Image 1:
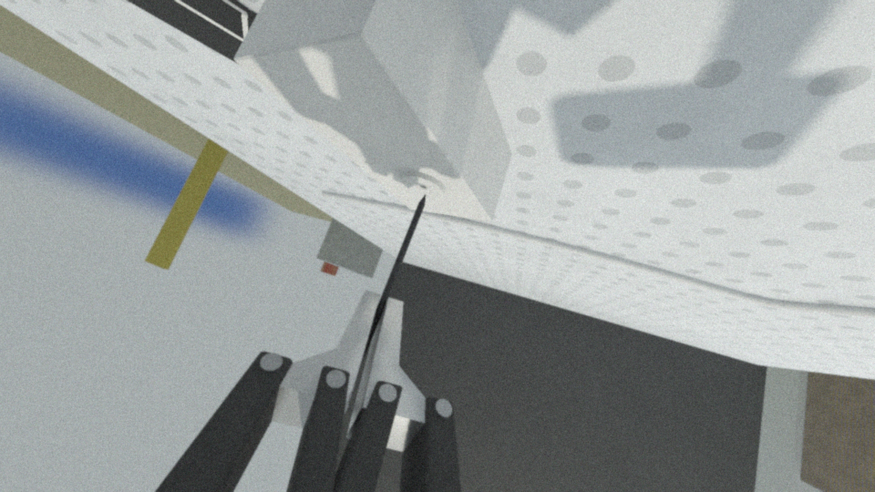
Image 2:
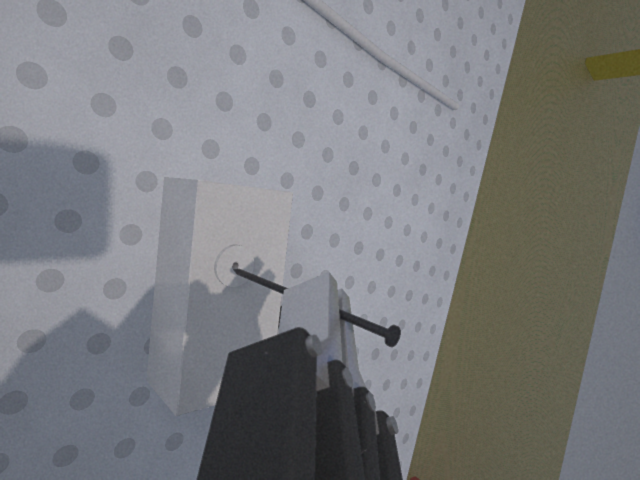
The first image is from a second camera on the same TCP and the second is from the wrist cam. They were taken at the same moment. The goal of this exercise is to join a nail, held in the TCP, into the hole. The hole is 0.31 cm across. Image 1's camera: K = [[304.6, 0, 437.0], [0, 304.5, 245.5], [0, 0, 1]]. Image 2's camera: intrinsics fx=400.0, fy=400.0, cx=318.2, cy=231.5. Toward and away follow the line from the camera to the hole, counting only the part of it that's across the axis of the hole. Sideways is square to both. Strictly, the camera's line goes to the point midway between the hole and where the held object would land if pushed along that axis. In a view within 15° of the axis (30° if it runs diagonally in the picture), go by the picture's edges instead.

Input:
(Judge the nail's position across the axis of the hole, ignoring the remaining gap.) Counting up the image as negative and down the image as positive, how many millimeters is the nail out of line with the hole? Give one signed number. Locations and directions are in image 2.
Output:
+1.6 mm
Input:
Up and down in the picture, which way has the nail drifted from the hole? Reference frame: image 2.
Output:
Down
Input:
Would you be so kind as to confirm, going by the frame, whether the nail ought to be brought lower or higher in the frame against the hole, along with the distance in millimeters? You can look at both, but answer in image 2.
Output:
Higher, 1.6 mm
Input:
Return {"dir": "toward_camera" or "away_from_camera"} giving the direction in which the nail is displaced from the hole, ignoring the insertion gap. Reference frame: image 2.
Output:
{"dir": "toward_camera"}
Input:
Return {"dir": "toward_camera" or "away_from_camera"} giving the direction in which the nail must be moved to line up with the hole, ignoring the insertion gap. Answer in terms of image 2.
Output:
{"dir": "away_from_camera"}
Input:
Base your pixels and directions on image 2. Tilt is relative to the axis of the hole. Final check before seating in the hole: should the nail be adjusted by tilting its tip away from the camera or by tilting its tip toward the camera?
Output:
It should be adjusted by tilting its tip 2° away from the camera.
